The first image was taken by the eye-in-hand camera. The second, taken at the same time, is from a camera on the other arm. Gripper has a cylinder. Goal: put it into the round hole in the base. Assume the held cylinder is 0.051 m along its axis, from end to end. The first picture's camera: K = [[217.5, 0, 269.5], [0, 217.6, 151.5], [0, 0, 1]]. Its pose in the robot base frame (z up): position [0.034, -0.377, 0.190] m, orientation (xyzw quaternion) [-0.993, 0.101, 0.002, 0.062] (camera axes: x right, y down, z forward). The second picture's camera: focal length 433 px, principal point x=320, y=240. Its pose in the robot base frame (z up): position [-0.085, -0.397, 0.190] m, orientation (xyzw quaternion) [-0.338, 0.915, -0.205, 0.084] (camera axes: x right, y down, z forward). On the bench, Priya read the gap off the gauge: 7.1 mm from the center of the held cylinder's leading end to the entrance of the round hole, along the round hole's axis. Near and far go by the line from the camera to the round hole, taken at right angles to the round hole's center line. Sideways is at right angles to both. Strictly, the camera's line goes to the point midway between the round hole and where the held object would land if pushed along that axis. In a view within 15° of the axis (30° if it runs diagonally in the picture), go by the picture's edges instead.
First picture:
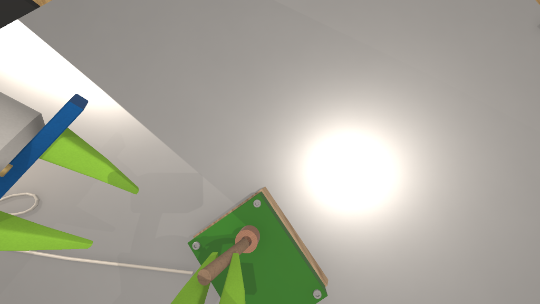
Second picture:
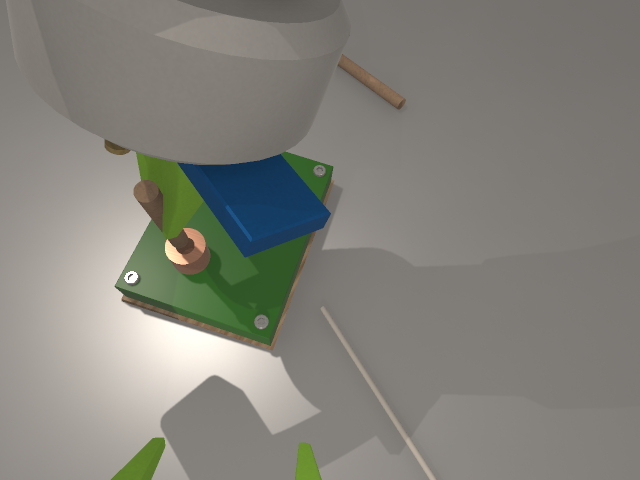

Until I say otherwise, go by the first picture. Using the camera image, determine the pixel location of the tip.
x=244, y=243
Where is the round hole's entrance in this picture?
x=246, y=241
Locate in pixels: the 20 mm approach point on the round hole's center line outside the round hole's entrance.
x=239, y=252
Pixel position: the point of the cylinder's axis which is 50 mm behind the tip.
x=204, y=276
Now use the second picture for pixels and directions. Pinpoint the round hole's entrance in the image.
x=185, y=245
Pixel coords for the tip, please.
x=179, y=239
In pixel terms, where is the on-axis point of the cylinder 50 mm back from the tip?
x=146, y=192
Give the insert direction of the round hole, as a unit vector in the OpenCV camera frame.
[-0.07, 0.41, 0.91]
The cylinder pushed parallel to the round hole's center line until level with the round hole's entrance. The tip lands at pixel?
x=183, y=246
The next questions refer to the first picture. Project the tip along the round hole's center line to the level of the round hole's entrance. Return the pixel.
x=246, y=240
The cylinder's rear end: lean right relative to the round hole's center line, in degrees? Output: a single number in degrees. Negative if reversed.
-9
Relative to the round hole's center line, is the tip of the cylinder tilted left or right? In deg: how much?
Right, 9°
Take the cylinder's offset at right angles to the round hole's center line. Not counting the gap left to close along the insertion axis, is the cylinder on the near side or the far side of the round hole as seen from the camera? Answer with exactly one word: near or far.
near
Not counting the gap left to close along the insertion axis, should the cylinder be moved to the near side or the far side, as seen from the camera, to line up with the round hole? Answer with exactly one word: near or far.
far
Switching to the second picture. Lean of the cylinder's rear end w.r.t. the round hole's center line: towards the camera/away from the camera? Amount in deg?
Towards, 9°
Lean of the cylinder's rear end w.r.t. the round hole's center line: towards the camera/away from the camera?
Towards
